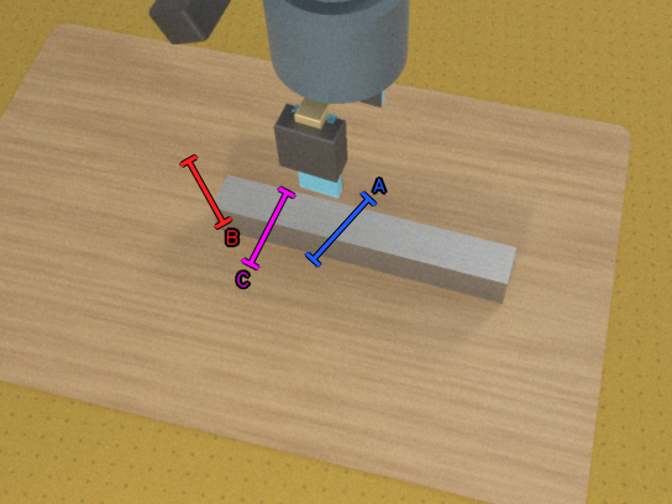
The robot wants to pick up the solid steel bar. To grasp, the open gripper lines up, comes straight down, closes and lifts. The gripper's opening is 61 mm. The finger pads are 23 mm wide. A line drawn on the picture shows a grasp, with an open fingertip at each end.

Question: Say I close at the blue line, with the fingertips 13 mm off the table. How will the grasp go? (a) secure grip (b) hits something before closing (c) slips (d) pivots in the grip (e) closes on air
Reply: d
